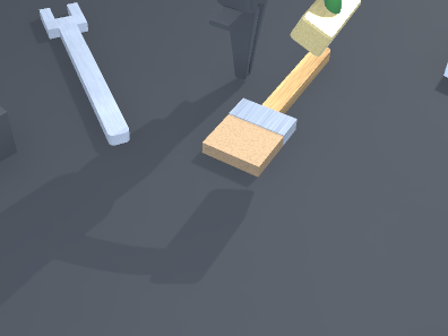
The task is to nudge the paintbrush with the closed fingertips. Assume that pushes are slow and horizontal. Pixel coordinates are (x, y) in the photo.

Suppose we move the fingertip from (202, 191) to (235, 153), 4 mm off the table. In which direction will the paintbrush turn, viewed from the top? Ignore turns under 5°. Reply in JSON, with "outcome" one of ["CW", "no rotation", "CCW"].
{"outcome": "no rotation"}
